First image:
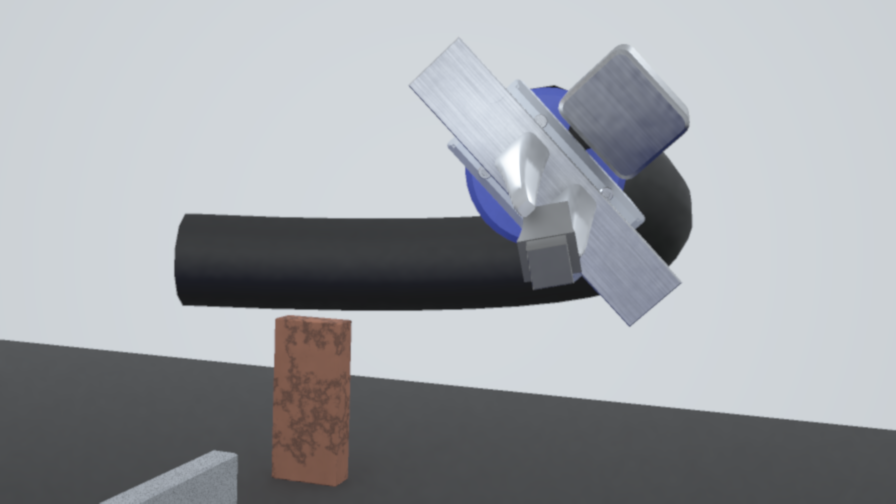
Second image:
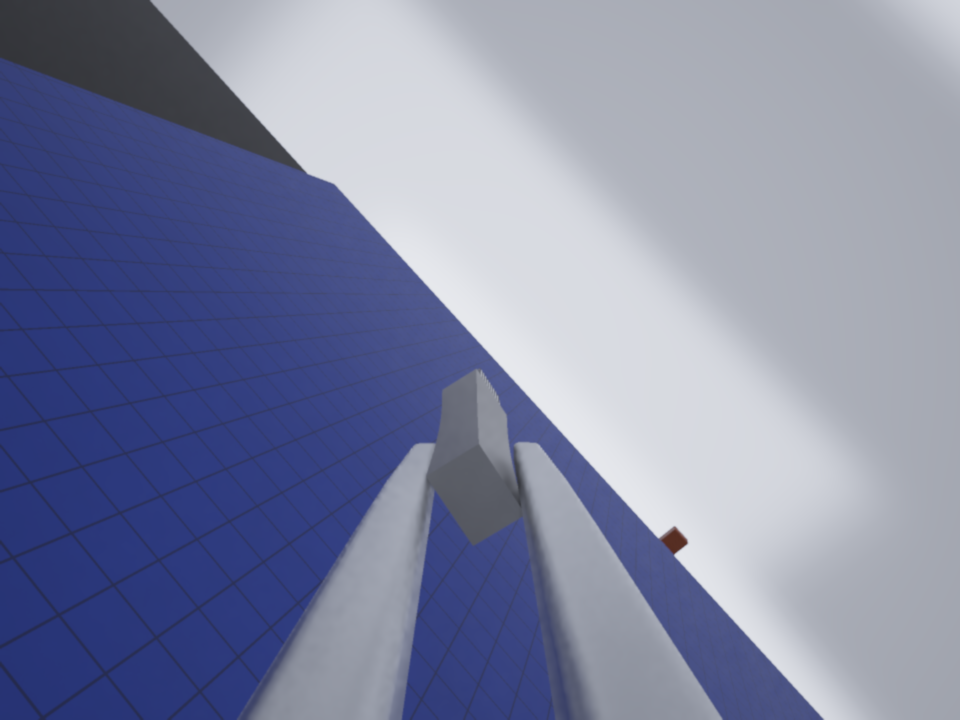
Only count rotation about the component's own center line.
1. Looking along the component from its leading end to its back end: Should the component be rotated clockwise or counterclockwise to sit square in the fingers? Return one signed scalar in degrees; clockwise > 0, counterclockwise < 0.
-32
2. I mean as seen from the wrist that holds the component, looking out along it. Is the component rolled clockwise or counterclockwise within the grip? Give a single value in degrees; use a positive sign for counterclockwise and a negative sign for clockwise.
32
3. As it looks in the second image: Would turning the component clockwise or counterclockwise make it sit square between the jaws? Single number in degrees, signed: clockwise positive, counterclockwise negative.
32
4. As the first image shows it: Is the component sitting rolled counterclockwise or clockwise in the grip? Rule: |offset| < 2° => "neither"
Clockwise
